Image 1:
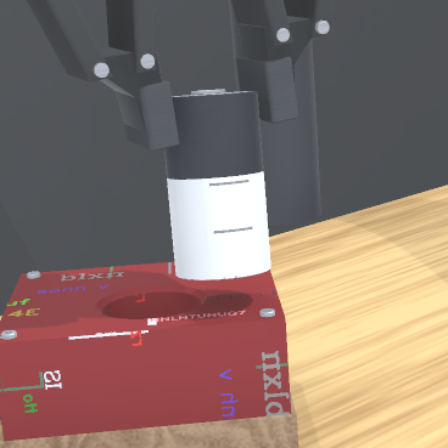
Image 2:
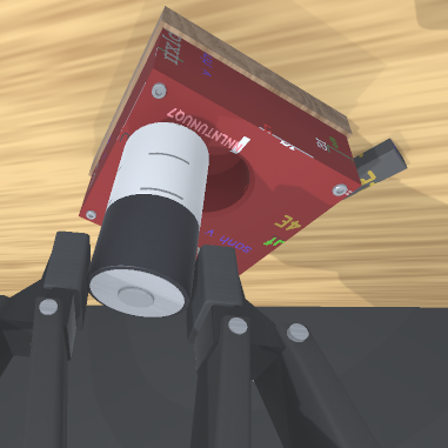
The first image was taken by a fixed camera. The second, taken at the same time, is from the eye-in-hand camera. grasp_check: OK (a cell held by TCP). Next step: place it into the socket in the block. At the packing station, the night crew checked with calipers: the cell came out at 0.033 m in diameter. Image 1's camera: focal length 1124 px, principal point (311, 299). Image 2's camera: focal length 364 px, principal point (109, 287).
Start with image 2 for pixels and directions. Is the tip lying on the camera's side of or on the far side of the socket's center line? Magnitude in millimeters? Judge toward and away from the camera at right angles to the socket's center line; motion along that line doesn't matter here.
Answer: 21.3 mm to the camera's side
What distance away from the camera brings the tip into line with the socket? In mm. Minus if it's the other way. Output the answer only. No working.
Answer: +21.3
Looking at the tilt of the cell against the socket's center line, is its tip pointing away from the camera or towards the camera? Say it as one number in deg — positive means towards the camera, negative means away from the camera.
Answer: +6.0
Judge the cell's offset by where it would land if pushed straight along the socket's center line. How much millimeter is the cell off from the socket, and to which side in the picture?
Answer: 18.2 mm to the left
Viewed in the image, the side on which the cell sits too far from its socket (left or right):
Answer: Left
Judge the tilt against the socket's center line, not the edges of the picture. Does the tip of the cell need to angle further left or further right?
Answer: Further left
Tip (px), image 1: (223, 271)
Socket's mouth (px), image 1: (151, 301)
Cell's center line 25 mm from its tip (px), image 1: (217, 200)
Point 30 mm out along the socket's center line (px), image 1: (143, 219)
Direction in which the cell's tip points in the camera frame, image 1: [0.07, 0.98, 0.19]
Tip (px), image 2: (165, 159)
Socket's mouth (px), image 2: (207, 185)
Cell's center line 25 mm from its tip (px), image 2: (154, 207)
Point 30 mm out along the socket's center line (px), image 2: (205, 234)
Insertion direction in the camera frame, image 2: [0.18, -0.81, 0.56]
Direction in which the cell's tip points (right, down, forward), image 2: [0.22, -0.86, 0.46]
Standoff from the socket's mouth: 11.6 mm
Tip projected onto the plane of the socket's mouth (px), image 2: (168, 141)
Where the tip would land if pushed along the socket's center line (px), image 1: (226, 303)
